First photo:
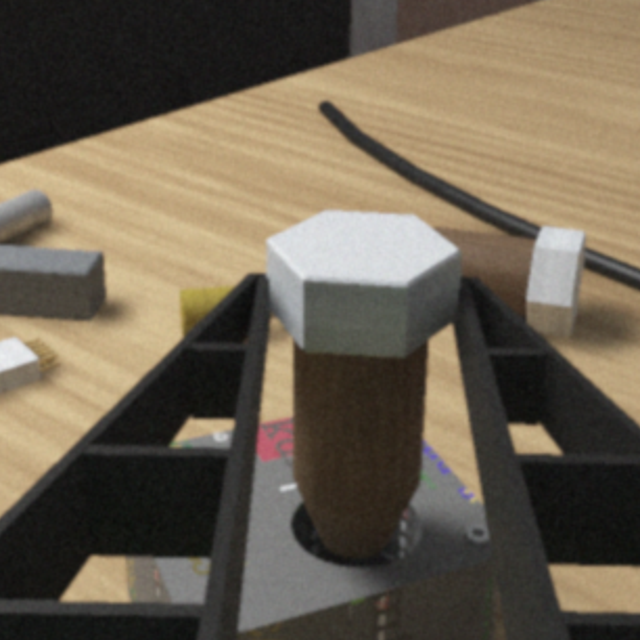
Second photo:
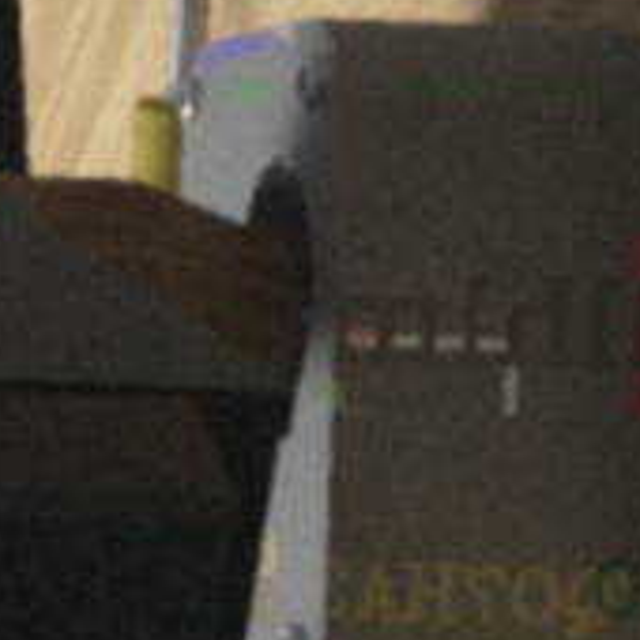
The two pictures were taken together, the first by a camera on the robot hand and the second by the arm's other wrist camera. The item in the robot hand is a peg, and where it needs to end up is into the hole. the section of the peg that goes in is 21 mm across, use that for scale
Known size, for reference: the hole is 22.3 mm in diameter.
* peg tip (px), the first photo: [354, 535]
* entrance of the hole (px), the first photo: [356, 524]
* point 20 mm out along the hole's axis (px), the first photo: [359, 423]
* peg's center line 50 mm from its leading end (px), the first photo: [363, 263]
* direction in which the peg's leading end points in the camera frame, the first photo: [-0.01, 0.92, 0.39]
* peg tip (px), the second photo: [281, 307]
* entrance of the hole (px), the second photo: [273, 287]
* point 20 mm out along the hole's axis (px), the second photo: [41, 279]
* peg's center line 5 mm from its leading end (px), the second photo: [221, 305]
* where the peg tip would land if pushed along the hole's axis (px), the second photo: [282, 307]
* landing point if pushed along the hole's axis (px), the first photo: [354, 536]
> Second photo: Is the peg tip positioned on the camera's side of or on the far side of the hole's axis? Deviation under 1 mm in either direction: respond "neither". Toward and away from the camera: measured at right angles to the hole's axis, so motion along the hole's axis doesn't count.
camera's side
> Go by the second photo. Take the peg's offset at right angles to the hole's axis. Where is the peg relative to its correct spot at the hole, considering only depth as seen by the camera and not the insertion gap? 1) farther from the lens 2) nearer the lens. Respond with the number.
2
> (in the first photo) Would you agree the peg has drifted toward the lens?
Yes
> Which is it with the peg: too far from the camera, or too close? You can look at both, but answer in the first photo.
Too close to the camera, 3.2 mm.
